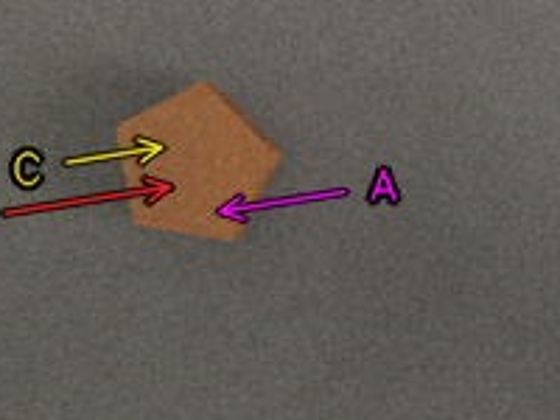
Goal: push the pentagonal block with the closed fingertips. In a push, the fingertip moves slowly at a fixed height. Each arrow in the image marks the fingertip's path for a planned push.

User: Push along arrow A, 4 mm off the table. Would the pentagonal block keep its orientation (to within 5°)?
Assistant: No.
